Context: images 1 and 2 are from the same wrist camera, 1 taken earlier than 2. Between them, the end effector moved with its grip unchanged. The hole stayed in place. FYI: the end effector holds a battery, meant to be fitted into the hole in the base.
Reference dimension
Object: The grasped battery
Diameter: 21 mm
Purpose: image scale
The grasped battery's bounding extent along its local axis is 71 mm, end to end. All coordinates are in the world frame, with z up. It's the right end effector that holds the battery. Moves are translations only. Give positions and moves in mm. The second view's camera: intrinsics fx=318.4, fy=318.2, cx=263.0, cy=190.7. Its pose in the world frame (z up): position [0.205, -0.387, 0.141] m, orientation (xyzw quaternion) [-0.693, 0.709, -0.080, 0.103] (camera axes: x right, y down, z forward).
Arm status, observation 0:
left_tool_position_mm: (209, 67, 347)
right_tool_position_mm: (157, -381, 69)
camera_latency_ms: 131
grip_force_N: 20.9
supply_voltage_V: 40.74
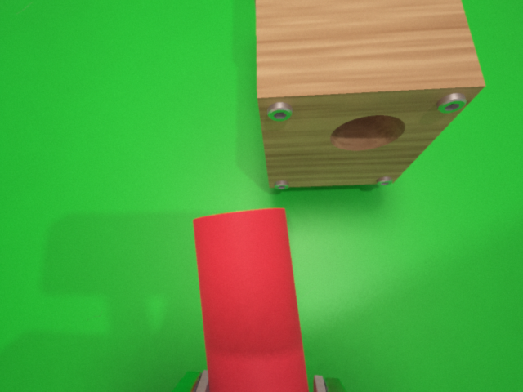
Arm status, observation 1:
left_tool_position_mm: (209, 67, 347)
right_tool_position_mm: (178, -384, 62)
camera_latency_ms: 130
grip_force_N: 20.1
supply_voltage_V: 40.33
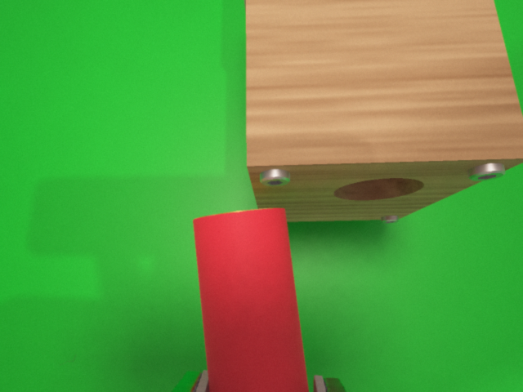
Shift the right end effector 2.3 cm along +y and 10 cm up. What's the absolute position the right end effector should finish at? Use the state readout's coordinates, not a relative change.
(178, -361, 162)
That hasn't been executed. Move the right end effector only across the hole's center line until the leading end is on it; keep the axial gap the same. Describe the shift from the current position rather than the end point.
(0, -35, -9)
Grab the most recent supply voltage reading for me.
40.33 V
